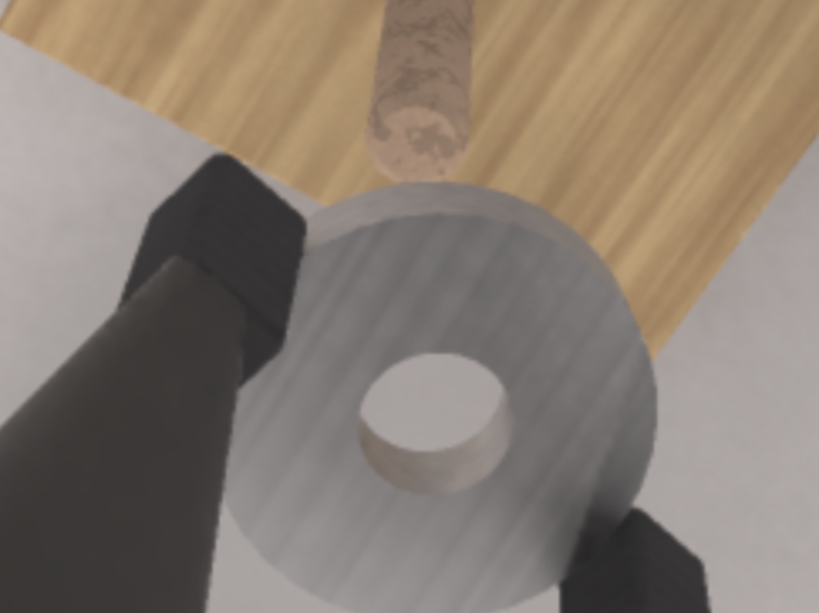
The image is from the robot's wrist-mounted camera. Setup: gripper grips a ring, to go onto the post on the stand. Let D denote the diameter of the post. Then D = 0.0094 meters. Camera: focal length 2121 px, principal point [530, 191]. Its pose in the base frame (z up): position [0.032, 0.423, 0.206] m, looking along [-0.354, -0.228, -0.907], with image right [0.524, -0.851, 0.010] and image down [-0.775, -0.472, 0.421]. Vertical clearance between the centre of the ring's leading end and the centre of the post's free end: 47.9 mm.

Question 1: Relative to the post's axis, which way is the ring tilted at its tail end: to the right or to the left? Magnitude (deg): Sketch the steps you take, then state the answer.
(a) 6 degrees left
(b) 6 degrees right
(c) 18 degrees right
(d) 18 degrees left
Leading end at [428, 383]
10 mm back along its center line: [439, 446]
If it were straight, that would be at [423, 460]
The difference has a component of 15.0 px to the right
At about 15.26 px/mm, that's 15.0 / 15.26 = 1.0 mm
Its tail end leans asin(1.0 / 10) = 6° that way, so its leading end points to the left
Final answer: b
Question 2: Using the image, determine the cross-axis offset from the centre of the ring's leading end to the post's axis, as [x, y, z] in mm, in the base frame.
[-3.7, 1.0, 0.0]
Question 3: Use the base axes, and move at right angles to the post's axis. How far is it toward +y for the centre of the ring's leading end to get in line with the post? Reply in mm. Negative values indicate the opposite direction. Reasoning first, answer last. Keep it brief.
Move to the right ≈ -2.5 mm, along [0.44, -0.90, 0.00]
Move further from the camera ≈ 2.9 mm, along [-0.90, -0.44, 0.00]
y: -2.5 × -0.9 + 2.9 × -0.44 = 1.0 mm
Final answer: 1.0
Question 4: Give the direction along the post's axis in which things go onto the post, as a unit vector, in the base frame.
[0.00, 0.00, -1.00]
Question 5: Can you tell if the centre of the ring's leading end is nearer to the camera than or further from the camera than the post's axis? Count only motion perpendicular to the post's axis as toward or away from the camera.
nearer
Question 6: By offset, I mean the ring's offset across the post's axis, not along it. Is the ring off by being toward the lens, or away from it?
Toward the lens, 2.9 mm.
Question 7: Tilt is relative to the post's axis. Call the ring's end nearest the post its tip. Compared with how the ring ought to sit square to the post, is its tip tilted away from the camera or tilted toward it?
Away from the camera
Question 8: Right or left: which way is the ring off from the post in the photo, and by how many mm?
Right, 2.5 mm
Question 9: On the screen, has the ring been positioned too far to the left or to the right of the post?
It has been positioned too far to the right.
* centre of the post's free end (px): [416, 144]
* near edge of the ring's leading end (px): [443, 180]
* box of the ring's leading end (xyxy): [212, 181, 640, 573]
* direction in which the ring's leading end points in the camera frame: [-0.12, -0.33, 0.94]
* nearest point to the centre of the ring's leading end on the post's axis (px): [390, 416]
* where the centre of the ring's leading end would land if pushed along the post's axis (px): [446, 117]
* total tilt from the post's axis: 8 degrees
